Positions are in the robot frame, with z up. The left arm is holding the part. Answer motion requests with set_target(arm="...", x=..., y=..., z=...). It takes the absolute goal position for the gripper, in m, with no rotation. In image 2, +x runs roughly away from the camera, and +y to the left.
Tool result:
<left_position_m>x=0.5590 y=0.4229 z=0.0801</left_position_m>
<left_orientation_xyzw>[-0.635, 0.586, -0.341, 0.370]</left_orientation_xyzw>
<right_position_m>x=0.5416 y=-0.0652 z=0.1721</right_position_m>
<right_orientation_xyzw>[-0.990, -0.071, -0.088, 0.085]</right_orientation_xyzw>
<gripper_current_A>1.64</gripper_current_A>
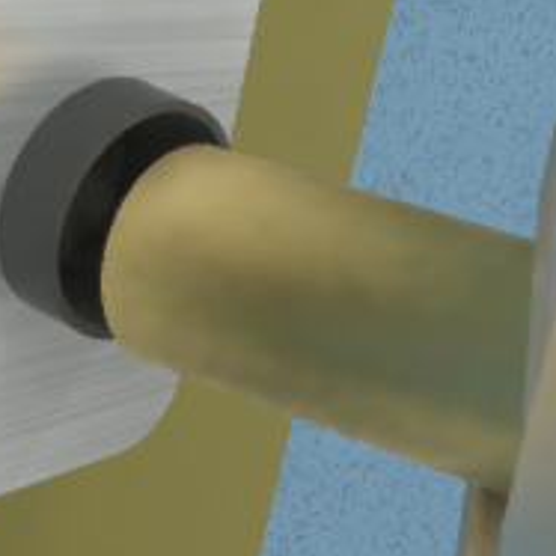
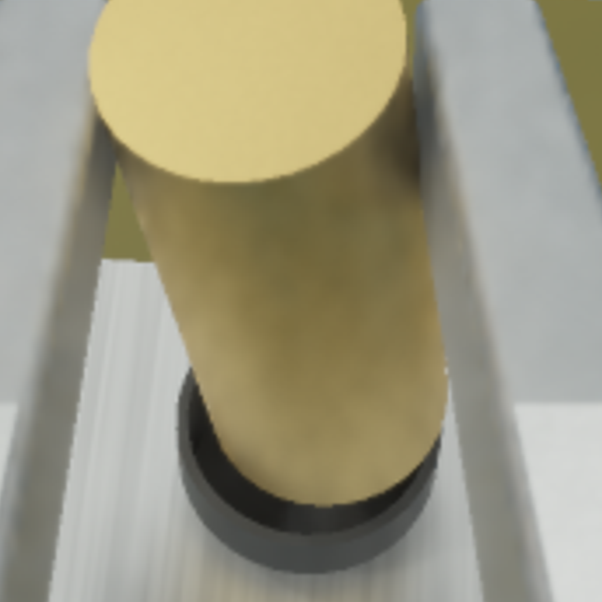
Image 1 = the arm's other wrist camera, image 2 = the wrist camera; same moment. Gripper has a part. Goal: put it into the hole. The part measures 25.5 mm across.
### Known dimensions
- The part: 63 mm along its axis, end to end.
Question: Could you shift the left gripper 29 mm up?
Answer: set_target(arm="left", x=0.5590, y=0.4229, z=0.1091)
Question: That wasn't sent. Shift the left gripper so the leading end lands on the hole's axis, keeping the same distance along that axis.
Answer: set_target(arm="left", x=0.5583, y=0.4248, z=0.0801)
